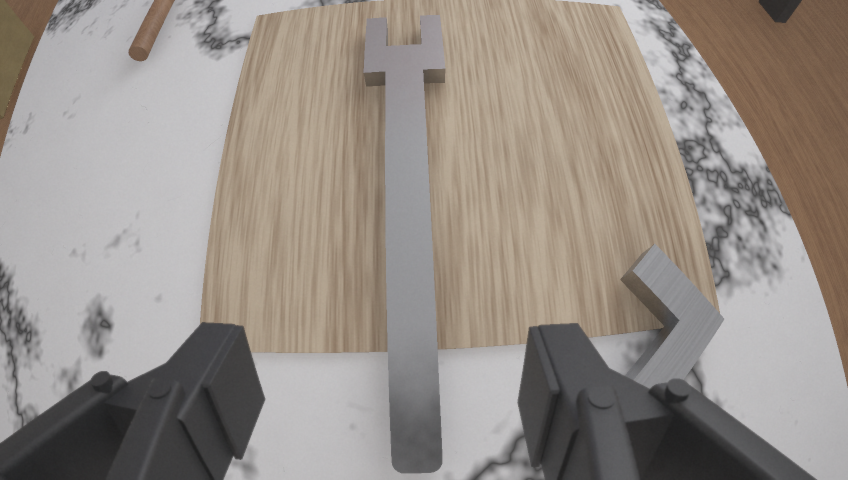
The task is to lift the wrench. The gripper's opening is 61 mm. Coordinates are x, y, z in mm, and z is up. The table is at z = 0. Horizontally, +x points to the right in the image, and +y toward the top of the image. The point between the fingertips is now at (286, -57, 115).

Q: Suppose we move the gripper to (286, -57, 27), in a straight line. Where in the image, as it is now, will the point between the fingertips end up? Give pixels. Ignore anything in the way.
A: (406, 381)

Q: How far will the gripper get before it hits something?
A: All the way
